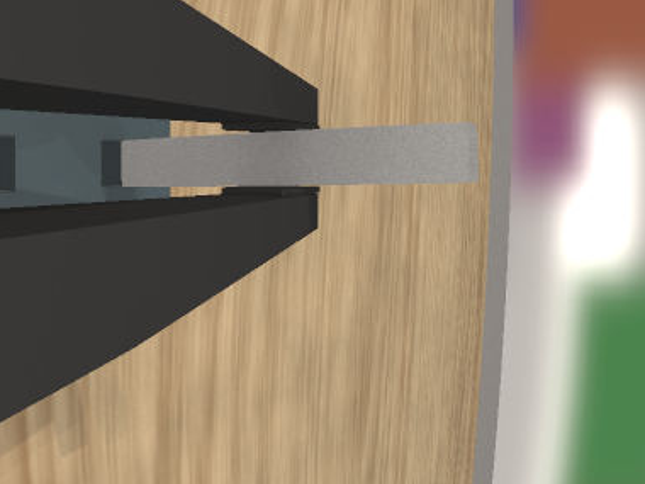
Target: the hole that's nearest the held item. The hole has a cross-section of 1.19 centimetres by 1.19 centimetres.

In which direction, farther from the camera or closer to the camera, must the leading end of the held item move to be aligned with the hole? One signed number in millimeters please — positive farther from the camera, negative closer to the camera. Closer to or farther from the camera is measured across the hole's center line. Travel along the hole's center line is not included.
-0.7
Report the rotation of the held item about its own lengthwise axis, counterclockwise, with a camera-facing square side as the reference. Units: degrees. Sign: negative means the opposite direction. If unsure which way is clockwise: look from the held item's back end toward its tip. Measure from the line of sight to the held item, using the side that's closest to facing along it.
-0.9
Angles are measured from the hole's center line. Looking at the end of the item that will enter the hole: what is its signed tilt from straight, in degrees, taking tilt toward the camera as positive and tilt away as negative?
4.1°
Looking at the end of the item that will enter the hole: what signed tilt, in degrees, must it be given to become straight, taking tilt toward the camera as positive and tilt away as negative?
-4.1°
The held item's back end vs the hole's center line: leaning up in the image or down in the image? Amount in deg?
1.7 degrees up
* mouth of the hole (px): [118, 163]
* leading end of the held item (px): [136, 163]
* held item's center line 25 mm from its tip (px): [216, 161]
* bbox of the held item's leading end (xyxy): [120, 140, 150, 186]
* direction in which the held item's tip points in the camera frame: [-0.96, 0.03, 0.26]
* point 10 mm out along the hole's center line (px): [144, 163]
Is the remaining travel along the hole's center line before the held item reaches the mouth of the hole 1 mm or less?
no
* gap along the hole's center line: 6.1 mm
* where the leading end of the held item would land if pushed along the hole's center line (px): [120, 163]
